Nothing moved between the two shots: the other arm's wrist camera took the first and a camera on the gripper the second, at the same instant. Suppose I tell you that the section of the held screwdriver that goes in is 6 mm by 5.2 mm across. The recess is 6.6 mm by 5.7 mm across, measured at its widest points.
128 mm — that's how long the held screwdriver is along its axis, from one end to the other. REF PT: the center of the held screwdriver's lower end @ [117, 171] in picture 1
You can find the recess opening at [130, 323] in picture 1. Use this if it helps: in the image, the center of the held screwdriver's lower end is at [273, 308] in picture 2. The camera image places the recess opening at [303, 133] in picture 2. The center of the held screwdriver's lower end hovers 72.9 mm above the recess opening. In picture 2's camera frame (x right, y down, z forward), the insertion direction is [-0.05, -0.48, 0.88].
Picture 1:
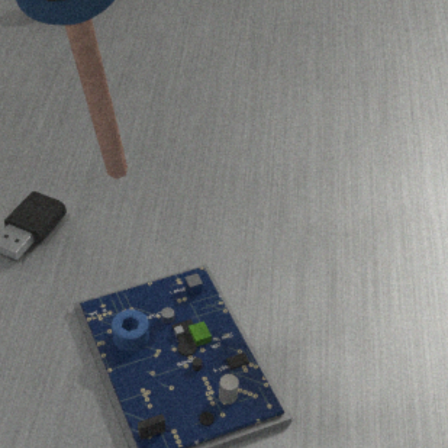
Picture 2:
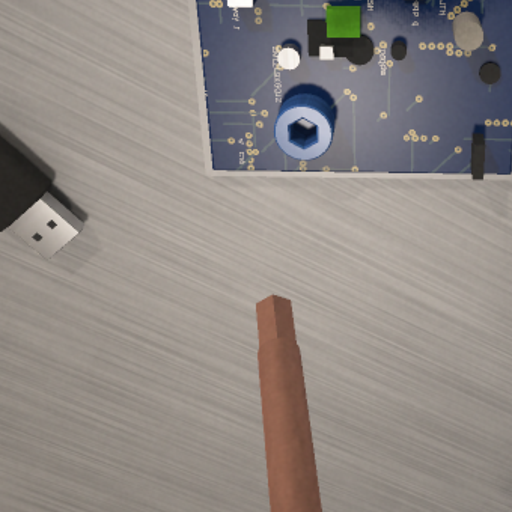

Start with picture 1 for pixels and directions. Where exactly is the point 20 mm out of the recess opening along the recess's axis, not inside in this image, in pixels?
[127, 286]
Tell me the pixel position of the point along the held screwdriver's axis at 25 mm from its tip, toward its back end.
[102, 112]
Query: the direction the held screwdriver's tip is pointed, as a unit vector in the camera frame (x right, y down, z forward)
[0.09, 0.43, 0.90]
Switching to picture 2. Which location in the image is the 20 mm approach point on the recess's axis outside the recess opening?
[293, 167]
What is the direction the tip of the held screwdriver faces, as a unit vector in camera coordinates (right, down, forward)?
[-0.22, -0.61, 0.76]
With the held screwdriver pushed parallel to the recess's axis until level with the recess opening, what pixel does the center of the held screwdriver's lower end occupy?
[315, 138]
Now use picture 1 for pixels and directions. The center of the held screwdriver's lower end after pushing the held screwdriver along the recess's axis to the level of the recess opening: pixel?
[129, 329]
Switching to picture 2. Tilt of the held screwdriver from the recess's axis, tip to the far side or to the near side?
near side
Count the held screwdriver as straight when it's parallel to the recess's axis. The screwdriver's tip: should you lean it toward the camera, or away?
away
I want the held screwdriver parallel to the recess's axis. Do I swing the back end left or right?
left
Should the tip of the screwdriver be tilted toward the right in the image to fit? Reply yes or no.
yes
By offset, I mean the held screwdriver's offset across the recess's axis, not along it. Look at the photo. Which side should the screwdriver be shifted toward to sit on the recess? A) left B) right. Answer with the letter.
A
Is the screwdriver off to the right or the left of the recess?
It's off to the right.
